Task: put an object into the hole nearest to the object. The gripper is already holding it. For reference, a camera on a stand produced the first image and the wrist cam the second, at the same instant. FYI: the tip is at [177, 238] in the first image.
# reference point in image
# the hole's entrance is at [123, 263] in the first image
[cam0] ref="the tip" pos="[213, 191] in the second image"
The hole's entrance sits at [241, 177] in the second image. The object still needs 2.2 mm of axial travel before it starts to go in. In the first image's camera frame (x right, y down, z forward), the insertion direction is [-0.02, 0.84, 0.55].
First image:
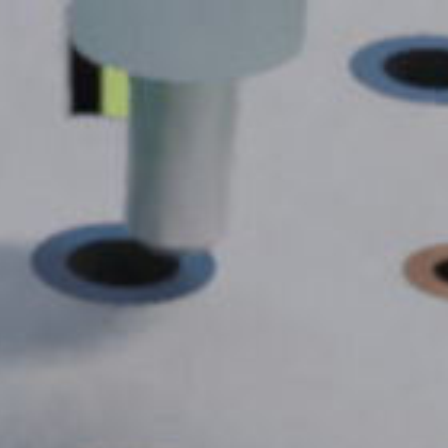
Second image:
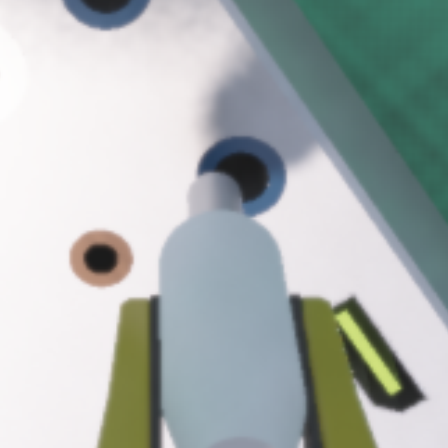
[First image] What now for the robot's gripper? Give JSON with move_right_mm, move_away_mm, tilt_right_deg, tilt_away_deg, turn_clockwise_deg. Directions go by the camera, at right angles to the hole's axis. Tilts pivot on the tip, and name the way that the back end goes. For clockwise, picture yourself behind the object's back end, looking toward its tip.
{"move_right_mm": -2.6, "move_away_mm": 1.4, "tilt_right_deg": 0, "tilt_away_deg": 0, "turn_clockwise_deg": 0}
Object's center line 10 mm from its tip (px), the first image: [186, 53]
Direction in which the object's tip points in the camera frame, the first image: [-0.01, 0.84, 0.54]
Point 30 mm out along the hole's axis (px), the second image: [269, 410]
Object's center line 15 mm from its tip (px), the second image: [223, 296]
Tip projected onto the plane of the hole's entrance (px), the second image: [212, 178]
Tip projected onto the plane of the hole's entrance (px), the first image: [175, 278]
